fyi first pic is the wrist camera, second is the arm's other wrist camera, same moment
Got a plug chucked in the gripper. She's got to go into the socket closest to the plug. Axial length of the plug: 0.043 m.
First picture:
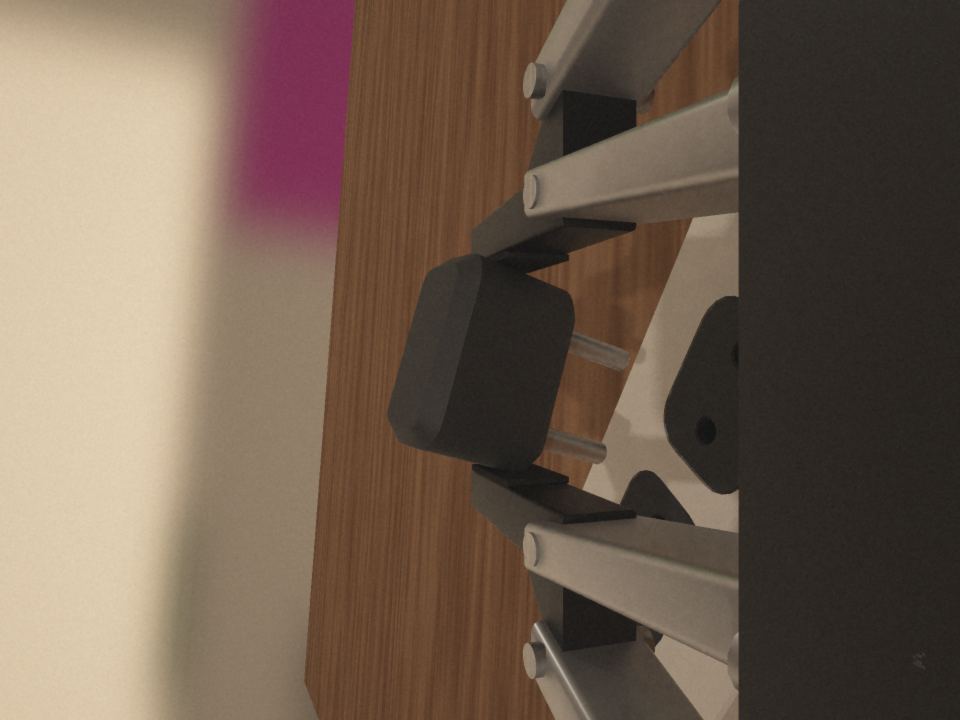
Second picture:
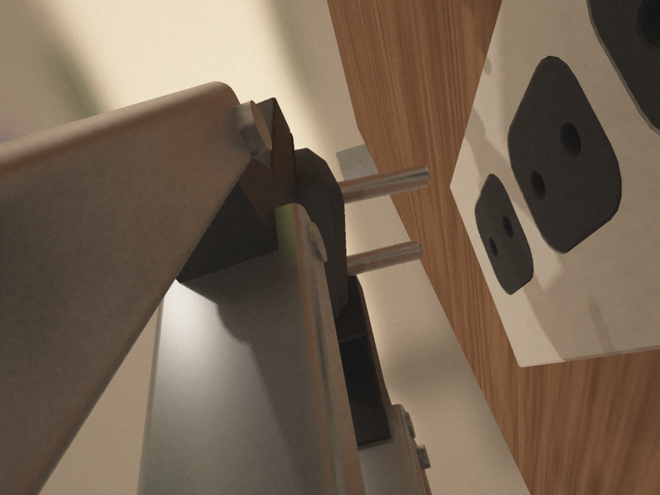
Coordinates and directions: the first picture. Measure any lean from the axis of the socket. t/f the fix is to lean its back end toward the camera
false
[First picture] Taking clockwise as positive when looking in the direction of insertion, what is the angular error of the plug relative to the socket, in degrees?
-29.5°
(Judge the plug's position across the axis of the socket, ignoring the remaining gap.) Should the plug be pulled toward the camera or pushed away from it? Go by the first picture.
pulled
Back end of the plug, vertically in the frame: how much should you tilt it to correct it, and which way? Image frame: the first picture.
11.2°, down
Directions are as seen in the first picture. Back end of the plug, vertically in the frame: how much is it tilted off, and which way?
11.2°, up
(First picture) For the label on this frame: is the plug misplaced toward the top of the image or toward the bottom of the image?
Bottom
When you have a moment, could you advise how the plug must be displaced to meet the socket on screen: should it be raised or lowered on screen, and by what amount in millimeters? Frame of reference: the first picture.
Raised, 4.4 mm
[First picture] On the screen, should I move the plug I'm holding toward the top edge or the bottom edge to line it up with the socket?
top
